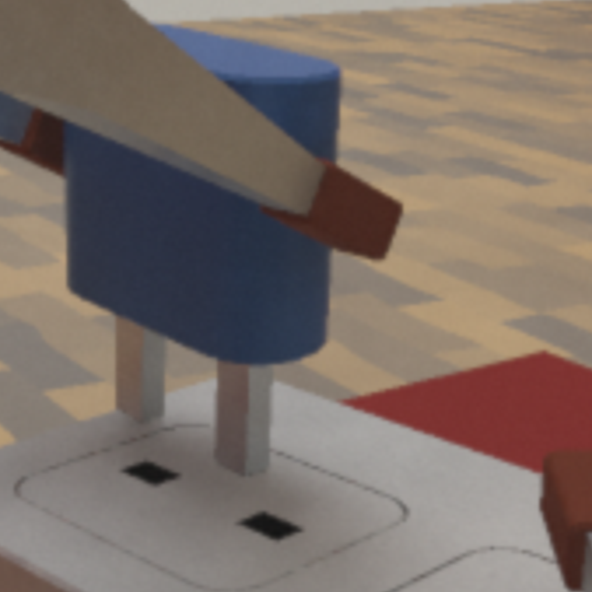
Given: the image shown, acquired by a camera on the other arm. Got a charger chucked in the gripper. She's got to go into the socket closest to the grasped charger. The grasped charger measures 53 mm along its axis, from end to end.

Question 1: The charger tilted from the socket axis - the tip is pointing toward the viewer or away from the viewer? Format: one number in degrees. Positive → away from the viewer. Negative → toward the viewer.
2
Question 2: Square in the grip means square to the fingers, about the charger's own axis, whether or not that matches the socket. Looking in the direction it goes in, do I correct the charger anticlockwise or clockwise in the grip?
anticlockwise
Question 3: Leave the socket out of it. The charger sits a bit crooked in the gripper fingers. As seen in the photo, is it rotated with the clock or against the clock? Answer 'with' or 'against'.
with
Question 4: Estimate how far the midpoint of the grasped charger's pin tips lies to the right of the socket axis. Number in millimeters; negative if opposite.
-3
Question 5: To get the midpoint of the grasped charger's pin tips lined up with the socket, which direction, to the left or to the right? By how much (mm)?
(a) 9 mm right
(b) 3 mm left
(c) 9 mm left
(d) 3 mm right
d
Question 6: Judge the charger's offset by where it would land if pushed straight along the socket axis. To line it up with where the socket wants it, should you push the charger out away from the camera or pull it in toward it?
Pull in
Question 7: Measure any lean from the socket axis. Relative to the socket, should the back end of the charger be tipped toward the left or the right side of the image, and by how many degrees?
Toward the left side, 2 degrees
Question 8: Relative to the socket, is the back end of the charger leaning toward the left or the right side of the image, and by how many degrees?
Toward the right side, 2 degrees
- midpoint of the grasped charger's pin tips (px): [188, 440]
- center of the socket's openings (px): [208, 498]
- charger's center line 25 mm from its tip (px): [192, 264]
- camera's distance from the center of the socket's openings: 19.4 cm
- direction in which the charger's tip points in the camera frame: [-0.04, 0.94, 0.35]
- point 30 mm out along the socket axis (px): [208, 268]
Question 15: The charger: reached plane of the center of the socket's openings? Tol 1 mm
yes
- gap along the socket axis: 1 mm
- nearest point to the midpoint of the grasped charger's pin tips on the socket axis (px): [208, 493]
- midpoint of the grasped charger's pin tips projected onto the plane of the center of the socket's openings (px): [188, 445]
